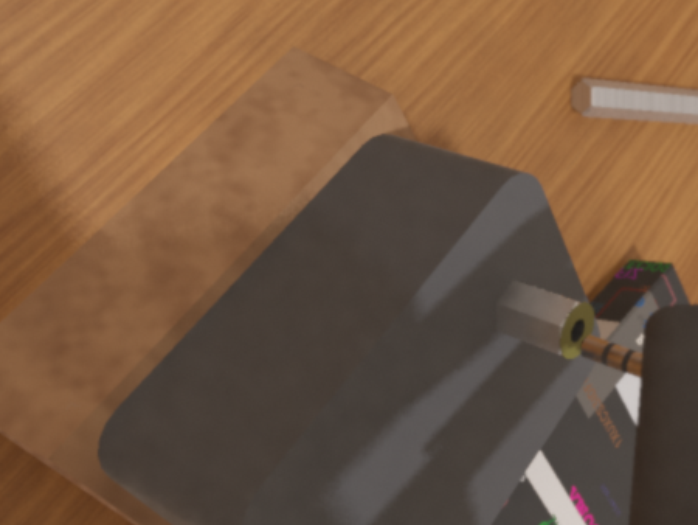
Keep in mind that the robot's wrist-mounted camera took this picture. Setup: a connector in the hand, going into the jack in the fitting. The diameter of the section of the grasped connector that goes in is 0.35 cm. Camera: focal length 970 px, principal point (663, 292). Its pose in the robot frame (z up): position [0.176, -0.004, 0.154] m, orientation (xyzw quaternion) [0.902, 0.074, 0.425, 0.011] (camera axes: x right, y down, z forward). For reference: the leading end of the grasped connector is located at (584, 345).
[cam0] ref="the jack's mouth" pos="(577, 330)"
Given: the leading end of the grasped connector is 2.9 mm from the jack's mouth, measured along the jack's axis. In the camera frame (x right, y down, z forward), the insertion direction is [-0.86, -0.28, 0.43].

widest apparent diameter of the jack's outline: 25 px
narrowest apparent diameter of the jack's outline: 12 px
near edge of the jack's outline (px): (571, 328)
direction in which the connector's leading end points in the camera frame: [-0.86, -0.28, 0.43]
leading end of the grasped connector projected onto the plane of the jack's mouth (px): (568, 339)
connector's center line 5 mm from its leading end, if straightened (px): (612, 355)
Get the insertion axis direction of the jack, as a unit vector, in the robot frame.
[-0.24, 0.17, -0.95]
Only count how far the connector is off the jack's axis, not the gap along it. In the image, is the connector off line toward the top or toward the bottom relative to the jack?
Toward the bottom
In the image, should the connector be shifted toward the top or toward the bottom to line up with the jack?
Toward the top
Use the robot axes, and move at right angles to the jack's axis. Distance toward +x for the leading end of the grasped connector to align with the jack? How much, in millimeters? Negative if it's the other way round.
2
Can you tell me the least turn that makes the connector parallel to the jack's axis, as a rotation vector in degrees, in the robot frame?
[0, 0, 0]
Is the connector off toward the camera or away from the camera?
toward the camera
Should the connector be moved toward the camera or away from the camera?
away from the camera
